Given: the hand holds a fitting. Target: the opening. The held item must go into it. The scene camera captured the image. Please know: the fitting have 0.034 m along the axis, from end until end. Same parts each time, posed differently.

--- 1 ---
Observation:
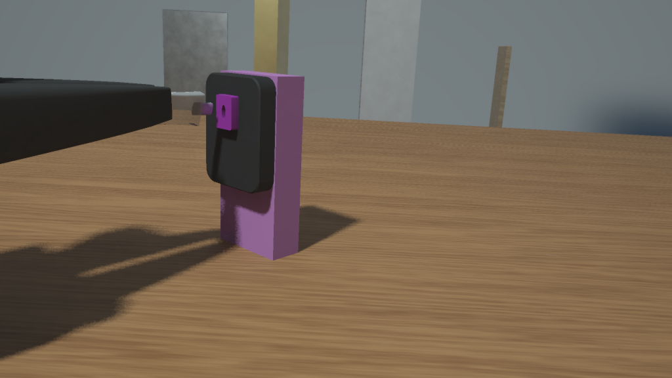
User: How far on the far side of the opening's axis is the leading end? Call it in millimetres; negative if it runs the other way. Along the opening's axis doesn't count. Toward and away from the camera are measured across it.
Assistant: 6.0
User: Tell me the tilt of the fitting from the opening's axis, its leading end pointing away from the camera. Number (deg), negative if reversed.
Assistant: 0
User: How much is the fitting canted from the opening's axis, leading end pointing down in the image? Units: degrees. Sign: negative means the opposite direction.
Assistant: 3
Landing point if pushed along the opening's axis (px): (215, 108)
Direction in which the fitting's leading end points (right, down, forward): [0.67, -0.09, 0.74]
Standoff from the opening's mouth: 2.4 mm

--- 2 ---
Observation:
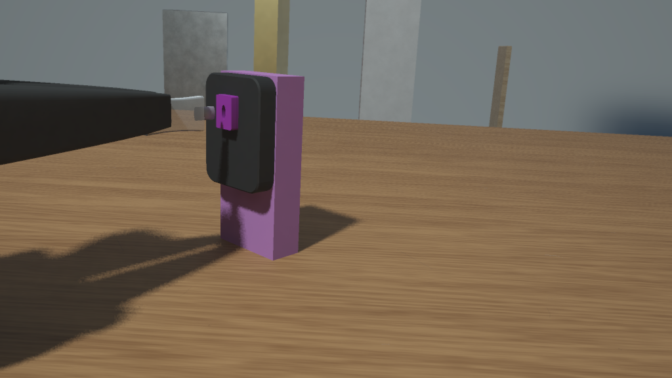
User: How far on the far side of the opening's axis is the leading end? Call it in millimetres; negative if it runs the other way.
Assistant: 0.0
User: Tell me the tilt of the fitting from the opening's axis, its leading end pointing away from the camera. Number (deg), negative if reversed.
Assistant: 0
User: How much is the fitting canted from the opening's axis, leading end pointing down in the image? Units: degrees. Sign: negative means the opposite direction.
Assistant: 0
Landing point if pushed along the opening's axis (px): (223, 112)
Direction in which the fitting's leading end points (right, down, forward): [0.67, -0.15, 0.73]
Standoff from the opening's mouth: 5.5 mm

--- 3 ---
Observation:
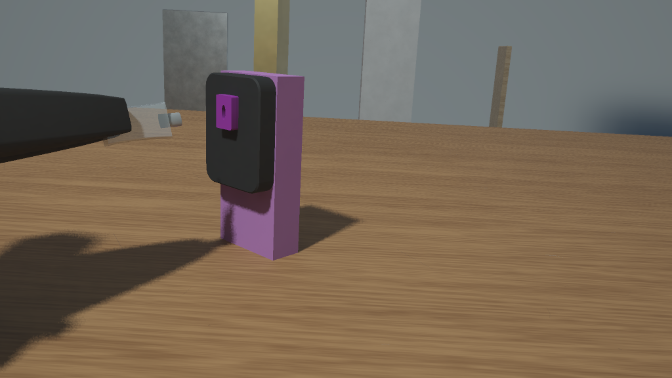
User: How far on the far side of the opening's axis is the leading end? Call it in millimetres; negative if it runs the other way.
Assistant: 2.5
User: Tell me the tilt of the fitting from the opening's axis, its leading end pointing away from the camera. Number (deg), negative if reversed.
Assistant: -3
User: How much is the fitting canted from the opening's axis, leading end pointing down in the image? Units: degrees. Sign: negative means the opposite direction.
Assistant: -2
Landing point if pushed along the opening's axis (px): (220, 116)
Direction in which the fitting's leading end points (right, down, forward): [0.71, -0.17, 0.68]
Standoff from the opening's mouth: 21.4 mm

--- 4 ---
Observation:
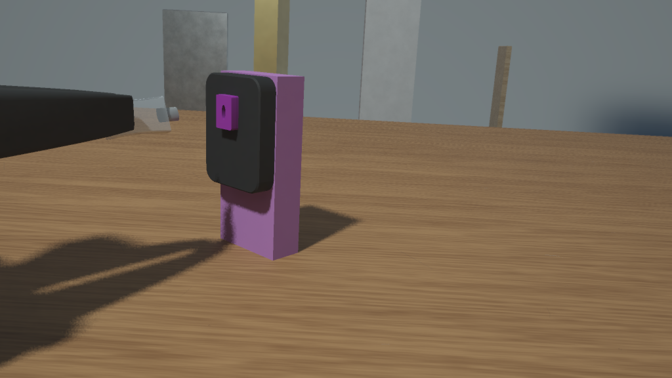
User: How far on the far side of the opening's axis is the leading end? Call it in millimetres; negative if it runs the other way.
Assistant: 3.1
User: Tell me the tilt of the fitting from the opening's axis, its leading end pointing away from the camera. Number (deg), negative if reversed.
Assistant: 5
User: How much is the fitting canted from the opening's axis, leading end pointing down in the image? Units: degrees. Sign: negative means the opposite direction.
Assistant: -1
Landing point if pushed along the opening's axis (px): (219, 111)
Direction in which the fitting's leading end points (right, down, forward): [0.60, -0.17, 0.78]
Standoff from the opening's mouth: 22.3 mm

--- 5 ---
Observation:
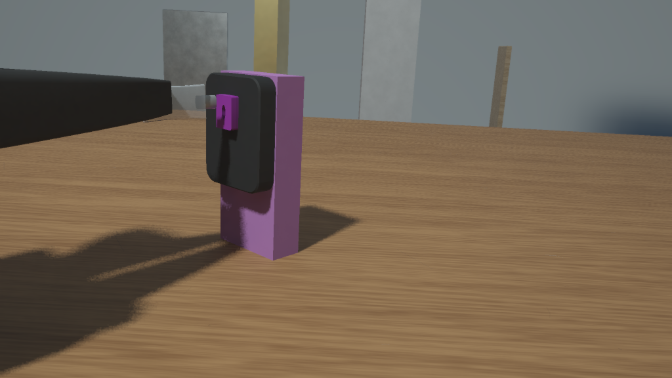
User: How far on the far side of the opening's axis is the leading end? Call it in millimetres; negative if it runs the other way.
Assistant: -1.8
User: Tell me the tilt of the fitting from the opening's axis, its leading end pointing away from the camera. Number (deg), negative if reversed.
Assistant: -2
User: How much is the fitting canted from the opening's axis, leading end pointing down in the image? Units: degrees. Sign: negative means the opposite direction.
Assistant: 1
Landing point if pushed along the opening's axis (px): (225, 101)
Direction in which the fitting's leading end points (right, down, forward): [0.70, -0.13, 0.70]
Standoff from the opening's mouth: 5.3 mm
